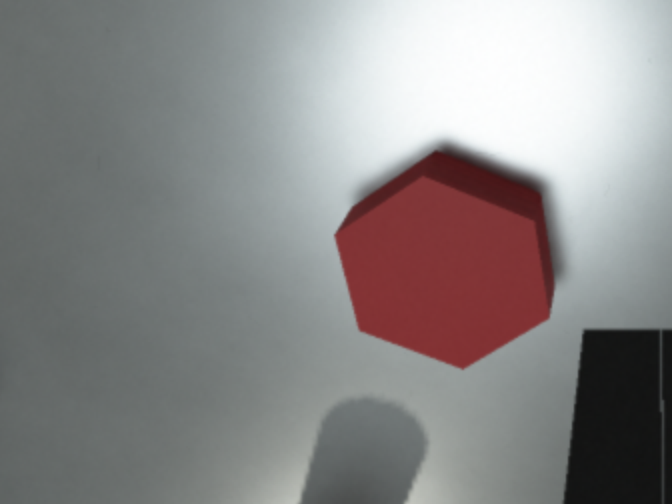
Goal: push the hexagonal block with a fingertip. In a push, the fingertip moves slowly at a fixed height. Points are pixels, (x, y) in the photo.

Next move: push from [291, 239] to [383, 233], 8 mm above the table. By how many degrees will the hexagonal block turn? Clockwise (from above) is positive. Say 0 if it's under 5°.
10
